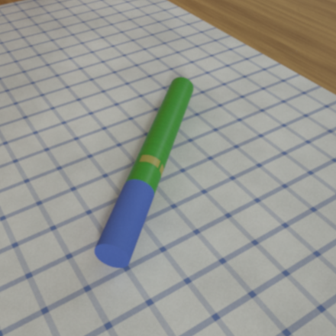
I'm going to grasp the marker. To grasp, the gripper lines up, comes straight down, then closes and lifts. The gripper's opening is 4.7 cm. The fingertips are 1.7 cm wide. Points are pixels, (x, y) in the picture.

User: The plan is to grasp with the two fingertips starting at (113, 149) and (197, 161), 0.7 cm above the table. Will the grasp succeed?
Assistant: Yes
